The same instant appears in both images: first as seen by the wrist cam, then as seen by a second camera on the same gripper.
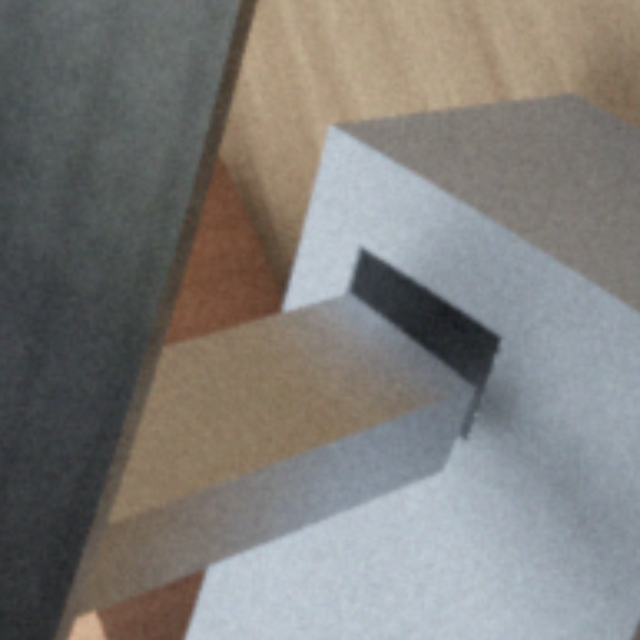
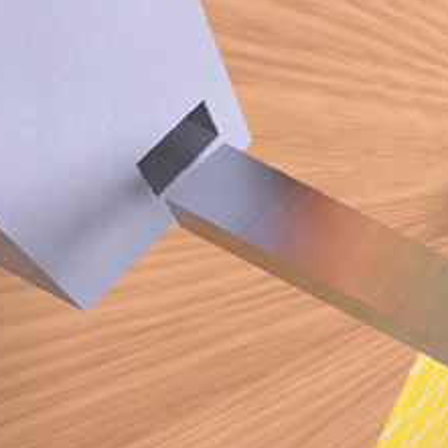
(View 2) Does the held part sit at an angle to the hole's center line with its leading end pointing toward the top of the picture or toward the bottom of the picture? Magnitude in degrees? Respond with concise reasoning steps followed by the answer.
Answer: Leading end at [201, 184]
30 mm back along its center line: [380, 276]
If it were straight, that would be at [381, 279]
The difference has a component of 2.1 px toward the top of the picture
At about 6.92 px/mm, that's 2.1 / 6.92 = 0.3 mm
Its rear end leans asin(0.3 / 30) = 1° that way, so its leading end points toward the bottom of the picture
Answer: Down, 1°

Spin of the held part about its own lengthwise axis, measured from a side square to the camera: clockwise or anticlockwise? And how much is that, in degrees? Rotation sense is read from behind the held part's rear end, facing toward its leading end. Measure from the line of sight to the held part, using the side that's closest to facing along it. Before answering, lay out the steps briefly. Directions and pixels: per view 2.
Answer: Across its leading end, its midline runs from [171, 212] to [230, 157]
Square to the camera, that would run from [179, 220] to [223, 148]
So it's rolled about 25° clockwise
Answer: Clockwise, 25°

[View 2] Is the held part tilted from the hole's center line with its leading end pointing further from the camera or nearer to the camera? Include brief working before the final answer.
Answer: If it were straight, the held part would be seen about 59° from end-on
It's seen about 57° from end-on
Its rear end leans 59 - 57 = 2° nearer to the camera, so its leading end points further from the camera
Answer: Further

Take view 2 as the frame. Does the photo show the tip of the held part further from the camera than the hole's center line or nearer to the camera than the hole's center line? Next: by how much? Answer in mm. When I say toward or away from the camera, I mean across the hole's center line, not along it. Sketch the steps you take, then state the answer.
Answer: View 2: leading end at [201, 184], hole at [180, 149]
View 1: leading end at [397, 380], hole at [413, 342]
Let g be the gap along the axis, d the offset away from view 2's camera, and s the offset downward in view 2
s ≈ 3.0 mm
In view 2 it looks 4.5 mm out along the axis: 0.84 g + 0.54 d - 0.01 s = 4.5
In view 1 it looks 2.2 mm across the axis (down is positive): -0.94 d + 0.33 s = 2.2
Solving: g = 6.2 mm, d = -1.3 mm
Answer: Nearer, 1.3 mm
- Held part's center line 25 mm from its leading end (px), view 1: [155, 465]
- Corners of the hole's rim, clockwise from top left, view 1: [360, 247], [500, 338], [465, 441], [332, 347]
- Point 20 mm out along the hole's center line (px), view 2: [298, 212]
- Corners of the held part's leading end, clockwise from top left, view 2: [163, 197], [224, 142], [235, 171], [179, 226]
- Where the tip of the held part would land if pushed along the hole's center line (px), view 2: [164, 164]
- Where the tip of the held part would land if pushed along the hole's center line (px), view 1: [446, 365]
